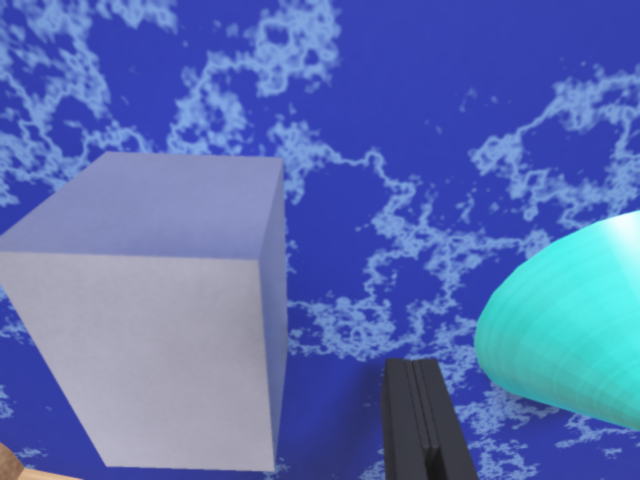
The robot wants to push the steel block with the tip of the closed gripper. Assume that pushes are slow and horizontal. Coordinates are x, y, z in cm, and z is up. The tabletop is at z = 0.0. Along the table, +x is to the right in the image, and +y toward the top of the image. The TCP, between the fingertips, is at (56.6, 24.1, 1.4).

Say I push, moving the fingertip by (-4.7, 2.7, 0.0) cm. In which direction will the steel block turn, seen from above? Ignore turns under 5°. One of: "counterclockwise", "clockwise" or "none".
none

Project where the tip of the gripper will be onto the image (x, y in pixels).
(233, 310)

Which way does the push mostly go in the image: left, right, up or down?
left

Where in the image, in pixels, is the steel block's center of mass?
(192, 315)
